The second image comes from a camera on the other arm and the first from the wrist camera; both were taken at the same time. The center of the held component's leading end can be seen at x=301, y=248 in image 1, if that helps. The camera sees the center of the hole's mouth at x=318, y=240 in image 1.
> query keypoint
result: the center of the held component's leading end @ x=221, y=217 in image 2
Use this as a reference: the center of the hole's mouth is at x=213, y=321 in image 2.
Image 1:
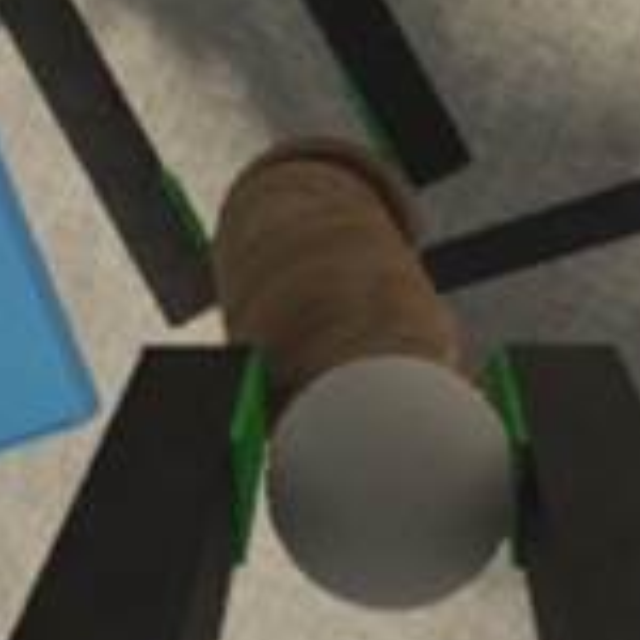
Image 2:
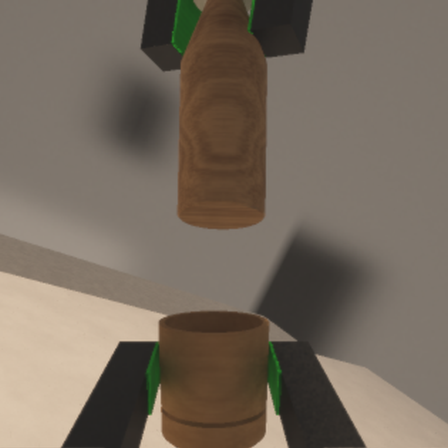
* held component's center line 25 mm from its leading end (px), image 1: x=324, y=307
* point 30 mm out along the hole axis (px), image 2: x=213, y=219
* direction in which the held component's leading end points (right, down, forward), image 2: [-0.02, 1.00, -0.04]
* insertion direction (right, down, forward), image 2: [0.00, 0.97, 0.25]
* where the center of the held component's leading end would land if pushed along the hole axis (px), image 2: x=220, y=321
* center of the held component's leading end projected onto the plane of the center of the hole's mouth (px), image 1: x=304, y=241
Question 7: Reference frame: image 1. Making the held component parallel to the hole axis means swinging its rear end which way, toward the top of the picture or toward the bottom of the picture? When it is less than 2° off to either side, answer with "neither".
up
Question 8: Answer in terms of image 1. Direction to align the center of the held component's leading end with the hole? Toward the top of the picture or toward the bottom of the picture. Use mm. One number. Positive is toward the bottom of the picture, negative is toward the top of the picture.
-0.2
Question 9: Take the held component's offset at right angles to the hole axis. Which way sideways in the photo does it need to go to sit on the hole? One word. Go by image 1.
right
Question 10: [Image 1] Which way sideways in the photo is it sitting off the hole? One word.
left
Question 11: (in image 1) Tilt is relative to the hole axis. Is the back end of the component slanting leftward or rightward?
It slants rightward.
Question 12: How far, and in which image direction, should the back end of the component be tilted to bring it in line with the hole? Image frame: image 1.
7° to the left
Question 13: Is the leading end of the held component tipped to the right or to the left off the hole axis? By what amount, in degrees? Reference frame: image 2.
1° left
